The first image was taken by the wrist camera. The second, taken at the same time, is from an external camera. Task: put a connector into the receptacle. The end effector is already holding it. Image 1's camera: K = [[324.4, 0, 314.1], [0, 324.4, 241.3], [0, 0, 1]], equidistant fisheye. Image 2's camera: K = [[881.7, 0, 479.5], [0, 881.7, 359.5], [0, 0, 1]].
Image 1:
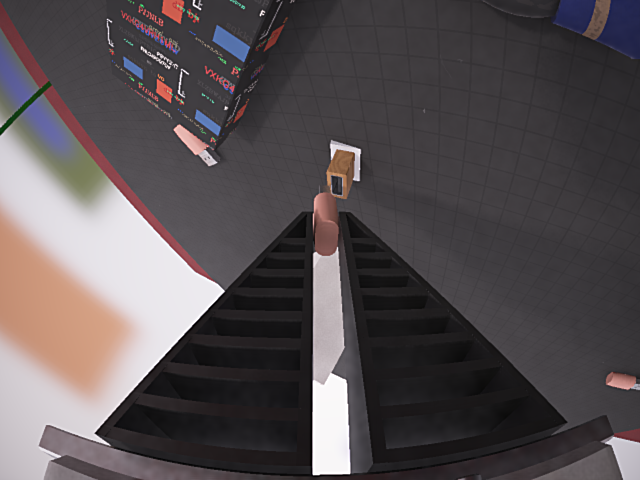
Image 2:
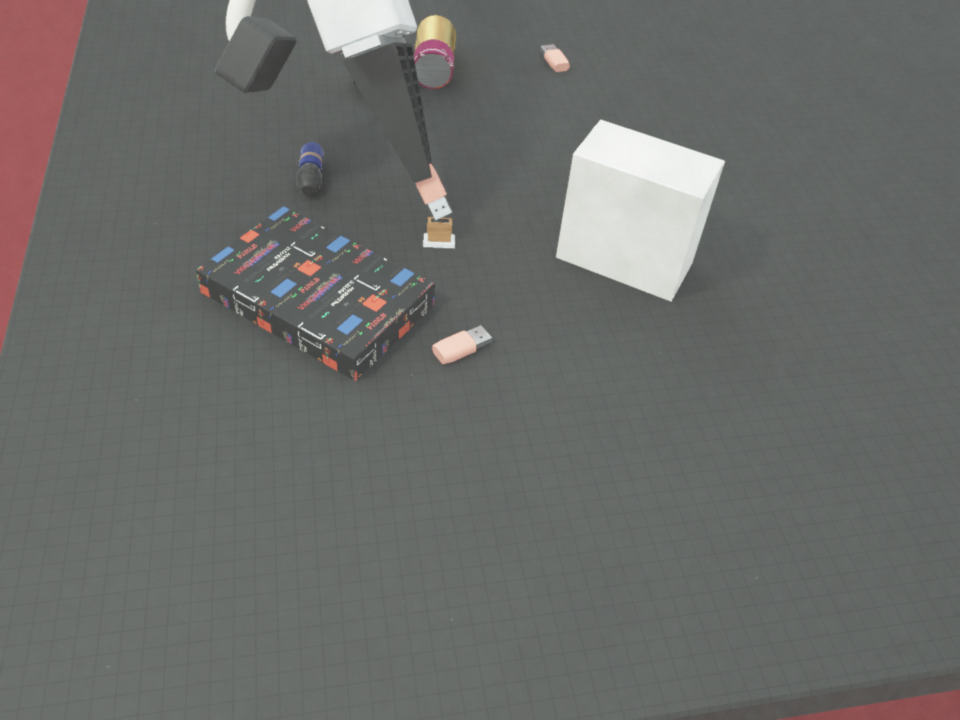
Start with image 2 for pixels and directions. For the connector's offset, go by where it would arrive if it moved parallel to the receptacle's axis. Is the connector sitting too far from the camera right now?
No
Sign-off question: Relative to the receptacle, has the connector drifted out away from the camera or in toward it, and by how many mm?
In toward the camera, 4 mm
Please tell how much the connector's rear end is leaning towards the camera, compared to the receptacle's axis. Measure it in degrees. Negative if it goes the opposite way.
-21
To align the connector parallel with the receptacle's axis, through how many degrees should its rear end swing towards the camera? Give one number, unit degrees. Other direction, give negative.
21
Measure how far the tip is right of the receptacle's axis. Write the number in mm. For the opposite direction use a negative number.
3
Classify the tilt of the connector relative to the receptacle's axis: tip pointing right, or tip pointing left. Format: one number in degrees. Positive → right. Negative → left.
28
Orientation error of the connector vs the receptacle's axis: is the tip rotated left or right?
Right
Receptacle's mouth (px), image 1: [337, 185]
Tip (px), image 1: [323, 198]
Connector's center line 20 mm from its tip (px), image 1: [325, 219]
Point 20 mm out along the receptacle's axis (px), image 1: [322, 222]
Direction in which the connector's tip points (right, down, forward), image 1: [0.00, -0.51, 0.86]
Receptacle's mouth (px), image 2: [439, 220]
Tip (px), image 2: [444, 215]
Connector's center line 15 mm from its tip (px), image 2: [434, 195]
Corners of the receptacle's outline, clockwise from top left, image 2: [430, 218], [449, 219], [448, 222], [430, 221]
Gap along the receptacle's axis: 6 mm
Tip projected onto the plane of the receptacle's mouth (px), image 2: [443, 223]
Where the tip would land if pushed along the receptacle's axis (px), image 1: [327, 187]
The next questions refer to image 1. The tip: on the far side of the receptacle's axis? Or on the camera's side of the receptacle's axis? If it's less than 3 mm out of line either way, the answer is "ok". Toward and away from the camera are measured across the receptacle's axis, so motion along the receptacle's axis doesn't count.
Far side
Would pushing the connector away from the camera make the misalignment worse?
Yes
